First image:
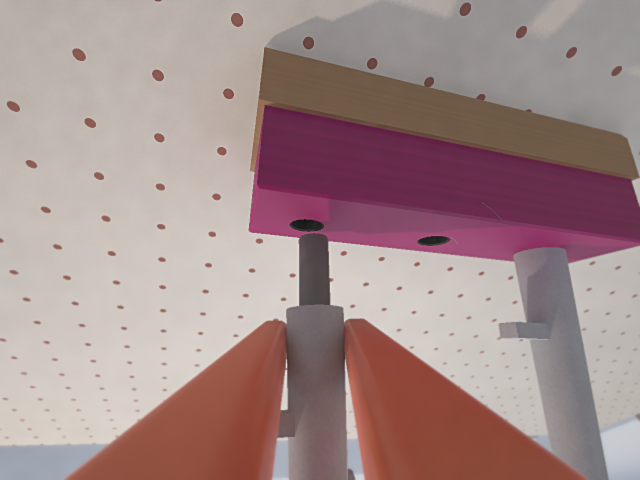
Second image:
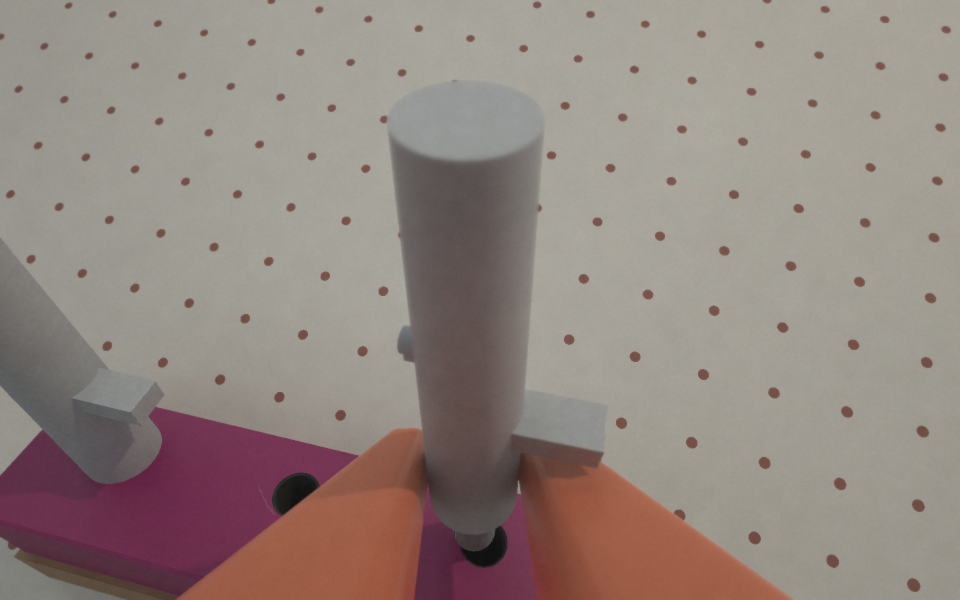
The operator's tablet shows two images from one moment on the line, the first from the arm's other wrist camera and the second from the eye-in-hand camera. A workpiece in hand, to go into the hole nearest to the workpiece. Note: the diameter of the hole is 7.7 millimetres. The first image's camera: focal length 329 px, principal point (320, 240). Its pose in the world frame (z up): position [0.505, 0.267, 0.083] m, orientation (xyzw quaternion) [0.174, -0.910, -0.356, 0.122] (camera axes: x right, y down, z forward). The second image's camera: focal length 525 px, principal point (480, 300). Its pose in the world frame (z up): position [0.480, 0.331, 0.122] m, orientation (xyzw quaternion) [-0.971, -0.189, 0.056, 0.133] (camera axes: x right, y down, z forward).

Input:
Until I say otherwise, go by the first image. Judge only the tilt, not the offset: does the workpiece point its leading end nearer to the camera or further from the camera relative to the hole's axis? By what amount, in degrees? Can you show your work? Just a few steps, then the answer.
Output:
If it were straight, the workpiece would be seen about 71° from end-on
It's seen about 70° from end-on
Its rear end leans 71 - 70 = 1° nearer to the camera, so its leading end points further from the camera
Answer: further, 1°
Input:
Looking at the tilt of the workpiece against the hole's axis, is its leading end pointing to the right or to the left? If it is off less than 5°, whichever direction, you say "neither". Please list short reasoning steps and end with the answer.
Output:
Leading end at (313, 238)
30 mm back along its center line: (316, 369)
If it were straight, that would be at (308, 369)
The difference has a component of 7.2 px to the right
At about 4.65 px/mm, that's 7.2 / 4.65 = 1.5 mm
Its rear end leans asin(1.5 / 30) = 3° that way, so its leading end points to the left
Answer: neither
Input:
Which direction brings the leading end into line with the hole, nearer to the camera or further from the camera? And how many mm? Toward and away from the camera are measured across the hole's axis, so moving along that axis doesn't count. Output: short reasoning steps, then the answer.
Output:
The first image: leading end at (313, 238), hole at (306, 225)
The second image: leading end at (474, 529), hole at (483, 541)
Let g be the gap along the axis, d the offset away from the first image's camera, and s the offset to the right in the first image
s ≈ 1.8 mm
In the first image it looks 3.0 mm out along the axis: 0.93 g + 0.36 d = 3.0
In the second image it looks 1.6 mm out along the axis: 0.33 g + 0.93 d - 0.16 s = 1.6
Solving: g = 2.8 mm, d = 1.0 mm
Answer: nearer, 1.0 mm
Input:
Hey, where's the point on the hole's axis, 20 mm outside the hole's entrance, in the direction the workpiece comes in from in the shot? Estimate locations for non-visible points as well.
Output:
(303, 308)
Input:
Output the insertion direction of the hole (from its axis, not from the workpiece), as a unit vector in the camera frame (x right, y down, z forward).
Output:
[0.03, -0.95, 0.32]
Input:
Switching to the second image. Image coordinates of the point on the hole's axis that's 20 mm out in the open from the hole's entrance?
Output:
(491, 492)
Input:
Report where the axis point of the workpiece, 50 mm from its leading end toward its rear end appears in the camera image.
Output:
(470, 357)
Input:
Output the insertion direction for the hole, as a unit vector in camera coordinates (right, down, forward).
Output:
[-0.05, 0.69, 0.72]
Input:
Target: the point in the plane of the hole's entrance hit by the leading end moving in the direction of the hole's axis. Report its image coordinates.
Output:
(473, 535)
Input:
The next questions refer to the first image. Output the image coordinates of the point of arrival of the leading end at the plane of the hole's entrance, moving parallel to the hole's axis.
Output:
(313, 227)
